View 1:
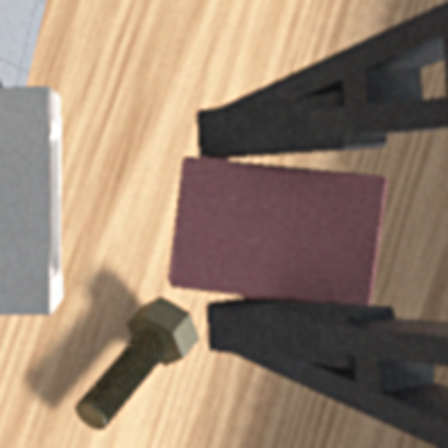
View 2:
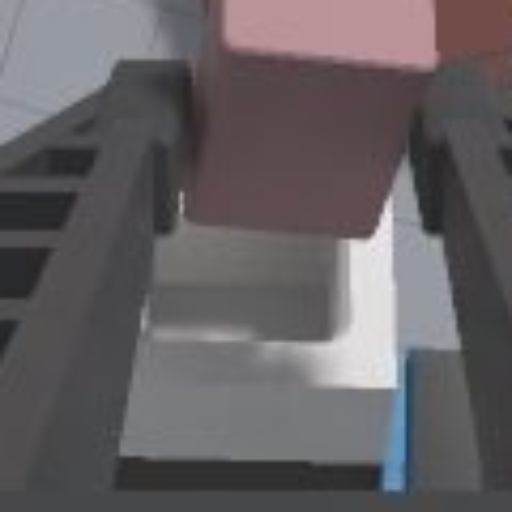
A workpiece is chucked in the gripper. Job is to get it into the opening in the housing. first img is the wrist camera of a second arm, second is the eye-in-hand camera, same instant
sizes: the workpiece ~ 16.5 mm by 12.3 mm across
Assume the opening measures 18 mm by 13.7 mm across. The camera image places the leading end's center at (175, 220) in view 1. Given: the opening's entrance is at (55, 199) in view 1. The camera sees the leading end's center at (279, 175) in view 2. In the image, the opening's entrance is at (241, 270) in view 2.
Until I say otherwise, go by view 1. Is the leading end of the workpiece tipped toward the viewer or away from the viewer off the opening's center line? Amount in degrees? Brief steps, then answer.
Leading end at (175, 220)
20 mm back along its center line: (337, 237)
If it were straight, that would be at (338, 219)
The difference has a component of 0.1 px away from the viewer
At about 1.19 px/mm, that's 0.1 / 1.19 = 0.1 mm
Its tail end leans asin(0.1 / 20) = 0° that way
Answer: 0 degrees

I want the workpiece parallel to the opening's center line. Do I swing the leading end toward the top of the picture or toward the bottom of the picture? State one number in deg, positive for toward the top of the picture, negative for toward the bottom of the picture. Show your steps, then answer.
Leading end at (175, 220)
20 mm back along its center line: (337, 237)
If it were straight, that would be at (338, 219)
The difference has a component of 18.9 px toward the bottom of the picture
At about 7.98 px/mm, that's 18.9 / 7.98 = 2.4 mm
Its tail end leans asin(2.4 / 20) = 7° that way, so its leading end points toward the top of the picture
Answer: -7

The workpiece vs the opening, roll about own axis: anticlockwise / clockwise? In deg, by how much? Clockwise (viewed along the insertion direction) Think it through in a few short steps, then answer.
Across its leading end, its midline runs from (168, 284) to (183, 156)
Matched to the opening, that would run from (168, 284) to (183, 156)
So it's rolled about 0°
Answer: 0 degrees

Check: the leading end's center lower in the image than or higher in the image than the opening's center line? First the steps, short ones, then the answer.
Leading end at (175, 220), opening at (55, 199)
Gap along the axis ≈ 15.3 mm
Pushed straight in, it lands at (55, 221)
Its miss has a component of 22.0 px toward the bottom of the picture
Scale that way ≈ 7.69 px/mm
Offset = 22.0 / 7.69 = 2.9 mm
Answer: lower

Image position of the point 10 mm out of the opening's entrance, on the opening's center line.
(133, 198)

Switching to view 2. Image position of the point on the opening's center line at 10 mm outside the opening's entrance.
(244, 209)

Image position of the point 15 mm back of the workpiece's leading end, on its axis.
(309, 68)

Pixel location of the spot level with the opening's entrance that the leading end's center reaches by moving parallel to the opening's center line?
(272, 271)
